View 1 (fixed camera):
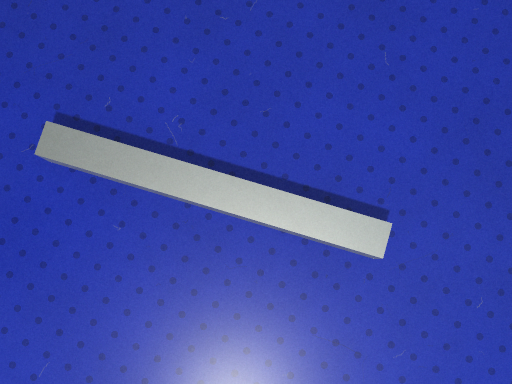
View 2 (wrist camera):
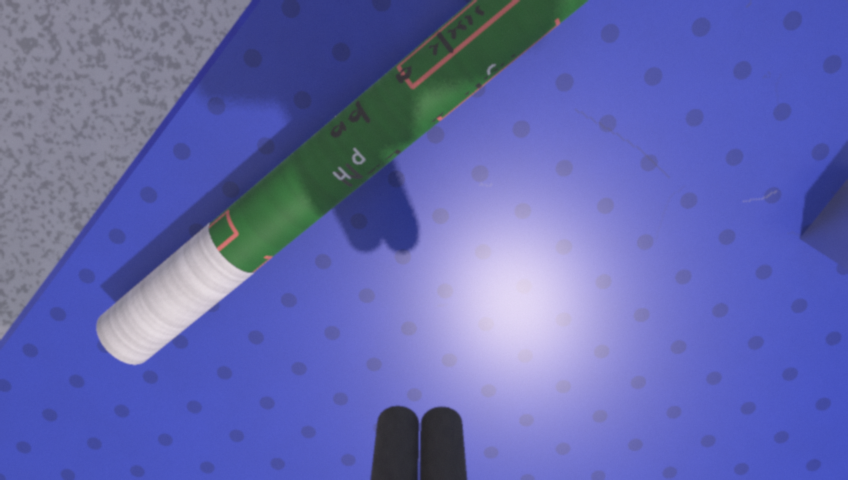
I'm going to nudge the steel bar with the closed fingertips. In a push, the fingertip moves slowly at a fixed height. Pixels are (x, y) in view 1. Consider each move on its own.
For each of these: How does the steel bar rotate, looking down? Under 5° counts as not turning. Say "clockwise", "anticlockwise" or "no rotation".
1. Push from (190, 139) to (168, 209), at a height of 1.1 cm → anticlockwise
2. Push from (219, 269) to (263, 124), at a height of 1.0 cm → anticlockwise
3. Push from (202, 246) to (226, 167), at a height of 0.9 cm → anticlockwise
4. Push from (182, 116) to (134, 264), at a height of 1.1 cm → anticlockwise
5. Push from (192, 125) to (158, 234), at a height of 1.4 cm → anticlockwise
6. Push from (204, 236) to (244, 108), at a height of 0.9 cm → anticlockwise
